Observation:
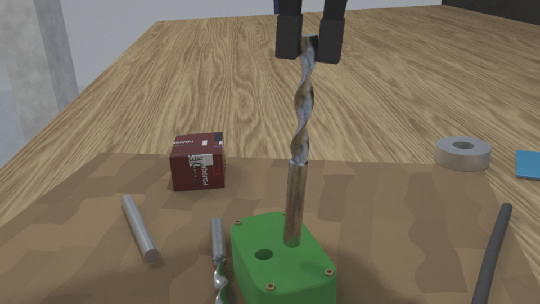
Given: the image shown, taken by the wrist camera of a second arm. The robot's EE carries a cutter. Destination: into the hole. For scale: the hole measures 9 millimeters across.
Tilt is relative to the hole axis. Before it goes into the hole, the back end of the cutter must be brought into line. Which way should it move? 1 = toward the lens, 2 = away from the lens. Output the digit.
2

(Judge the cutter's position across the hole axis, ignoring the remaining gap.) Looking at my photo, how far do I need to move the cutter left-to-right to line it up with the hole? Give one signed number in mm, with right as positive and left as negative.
-13.0 mm

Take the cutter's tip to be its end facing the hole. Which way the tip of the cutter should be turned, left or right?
It should be turned to the right.

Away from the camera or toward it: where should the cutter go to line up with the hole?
Away from it

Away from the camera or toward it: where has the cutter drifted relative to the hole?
Toward it
